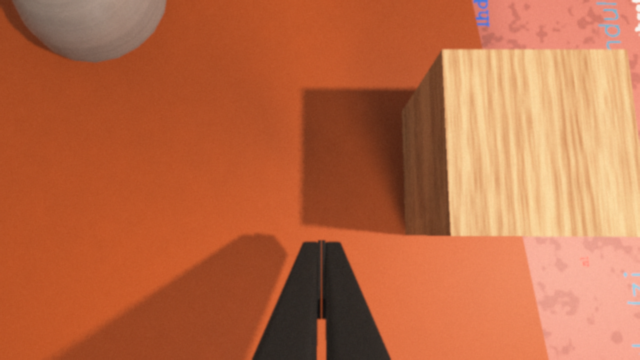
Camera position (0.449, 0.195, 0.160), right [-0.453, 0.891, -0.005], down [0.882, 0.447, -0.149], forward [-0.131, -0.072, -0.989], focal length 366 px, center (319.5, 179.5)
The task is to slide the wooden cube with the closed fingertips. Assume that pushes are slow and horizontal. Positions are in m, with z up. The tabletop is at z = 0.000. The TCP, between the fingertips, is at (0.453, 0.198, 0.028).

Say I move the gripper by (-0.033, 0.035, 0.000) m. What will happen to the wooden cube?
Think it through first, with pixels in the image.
The push goes from (321, 250) to (451, 212).
In the image, it goes mostly right.
The center of mass is at (496, 159).
The push's line passes below the center of mass.
Pushing right, below the center of mass, turns it counterclockwise.
Answer: It slides, and turns counterclockwise by about 15° (seen from above).
